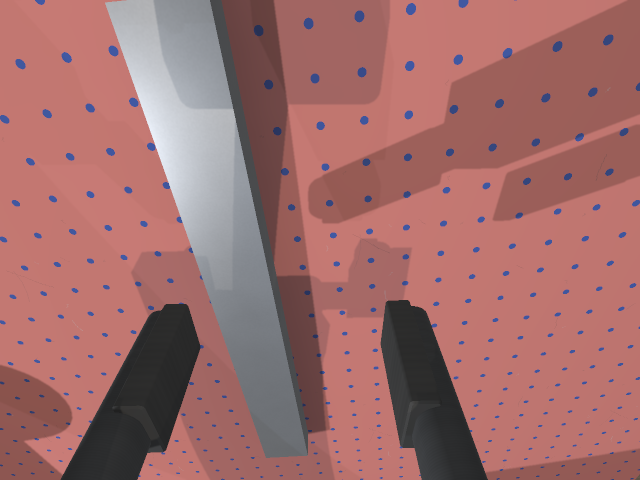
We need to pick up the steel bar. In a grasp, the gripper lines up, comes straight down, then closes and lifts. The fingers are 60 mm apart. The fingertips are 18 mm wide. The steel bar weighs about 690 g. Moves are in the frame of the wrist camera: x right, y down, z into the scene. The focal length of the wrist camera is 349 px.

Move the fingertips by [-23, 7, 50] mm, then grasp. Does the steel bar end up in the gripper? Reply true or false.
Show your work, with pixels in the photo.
Open fingertips: [184, 314] and [313, 312]
Their height above the table: 7 mm
Way in: clear.
The fingers overlap it by 7 mm from their tips.
Width at the pads: 28 mm
Once gripped, the pads press on it head-on.
Weight: about 690 g
Center of mass: [251, 314], 0 mm horizontally from the middle of where it's gripped
The pads can hold that.
Answer: true

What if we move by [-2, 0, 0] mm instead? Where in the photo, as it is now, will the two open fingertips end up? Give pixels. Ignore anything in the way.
[187, 326] and [375, 323]

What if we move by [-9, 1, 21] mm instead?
[190, 314] and [348, 311]

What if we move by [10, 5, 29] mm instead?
[246, 320] and [394, 317]

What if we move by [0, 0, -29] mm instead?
[151, 357] and [404, 352]

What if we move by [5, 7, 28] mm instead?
[231, 327] and [381, 324]
